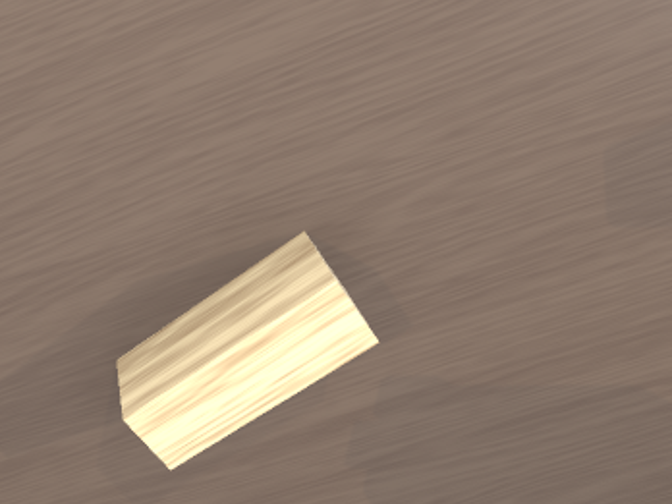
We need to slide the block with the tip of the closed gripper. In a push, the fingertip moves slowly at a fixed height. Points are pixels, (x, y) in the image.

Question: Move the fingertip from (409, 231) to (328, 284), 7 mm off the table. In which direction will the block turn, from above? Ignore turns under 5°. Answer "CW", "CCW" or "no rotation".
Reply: no rotation
